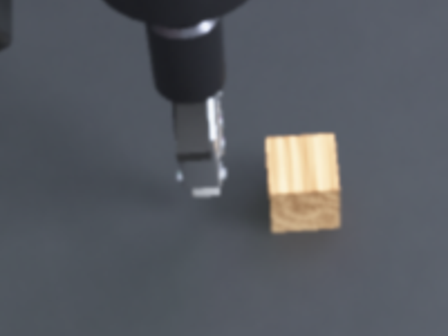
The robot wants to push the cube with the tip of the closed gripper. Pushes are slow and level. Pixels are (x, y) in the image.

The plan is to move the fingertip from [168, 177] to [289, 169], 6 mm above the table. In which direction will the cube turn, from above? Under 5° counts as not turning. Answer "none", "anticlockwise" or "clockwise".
clockwise
